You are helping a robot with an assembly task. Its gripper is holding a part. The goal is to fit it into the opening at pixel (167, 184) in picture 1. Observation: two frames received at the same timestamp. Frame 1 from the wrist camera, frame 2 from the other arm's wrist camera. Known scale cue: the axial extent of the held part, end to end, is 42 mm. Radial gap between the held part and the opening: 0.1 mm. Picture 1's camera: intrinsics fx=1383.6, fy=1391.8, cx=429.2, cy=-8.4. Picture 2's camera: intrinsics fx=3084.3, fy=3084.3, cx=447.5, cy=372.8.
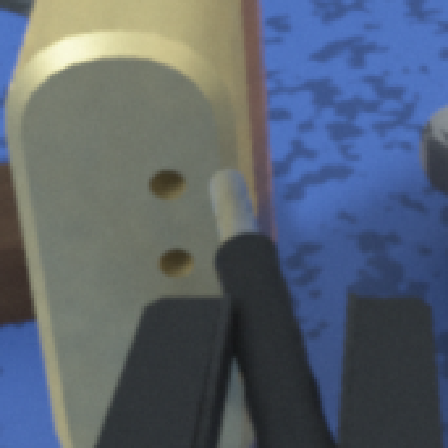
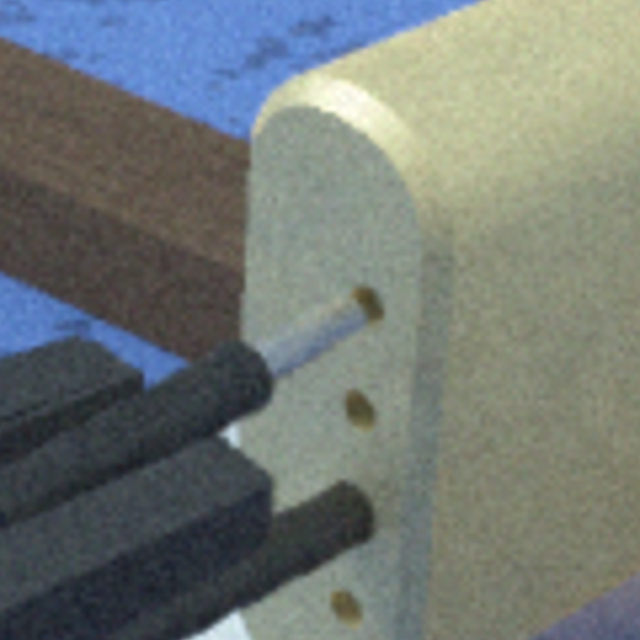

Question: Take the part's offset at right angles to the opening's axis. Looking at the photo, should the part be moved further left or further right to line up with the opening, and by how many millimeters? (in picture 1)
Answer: Further left, 5.9 mm
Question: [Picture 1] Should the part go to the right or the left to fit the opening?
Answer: It should go to the left.
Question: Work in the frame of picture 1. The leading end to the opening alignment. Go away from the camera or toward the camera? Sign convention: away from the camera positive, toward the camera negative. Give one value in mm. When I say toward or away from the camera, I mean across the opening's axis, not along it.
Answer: 6.9
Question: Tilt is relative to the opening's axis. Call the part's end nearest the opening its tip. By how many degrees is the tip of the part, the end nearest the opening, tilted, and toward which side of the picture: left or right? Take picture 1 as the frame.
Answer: 8° to the left
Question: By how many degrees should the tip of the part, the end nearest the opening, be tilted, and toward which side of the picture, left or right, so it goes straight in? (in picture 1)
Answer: 8° to the right
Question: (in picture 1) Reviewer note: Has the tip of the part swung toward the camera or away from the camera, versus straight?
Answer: The tip has swung 5° away from the camera.
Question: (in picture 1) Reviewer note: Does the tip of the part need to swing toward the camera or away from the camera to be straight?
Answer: The tip needs to swing 5° toward the camera.
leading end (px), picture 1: (227, 184)
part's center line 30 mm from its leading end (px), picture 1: (277, 377)
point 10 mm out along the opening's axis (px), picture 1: (162, 243)
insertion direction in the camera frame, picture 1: [-0.12, -0.45, 0.88]
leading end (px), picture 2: (347, 315)
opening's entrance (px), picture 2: (366, 306)
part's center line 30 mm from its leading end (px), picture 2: (97, 461)
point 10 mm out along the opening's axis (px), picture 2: (279, 349)
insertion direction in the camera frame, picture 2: [0.68, -0.35, 0.64]
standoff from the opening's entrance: 9.5 mm
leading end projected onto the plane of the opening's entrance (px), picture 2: (431, 275)
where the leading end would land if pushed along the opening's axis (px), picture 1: (228, 131)
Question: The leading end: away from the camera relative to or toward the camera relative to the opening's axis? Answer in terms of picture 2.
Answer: toward
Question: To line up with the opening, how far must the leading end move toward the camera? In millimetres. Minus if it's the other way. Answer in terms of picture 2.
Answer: -9.1
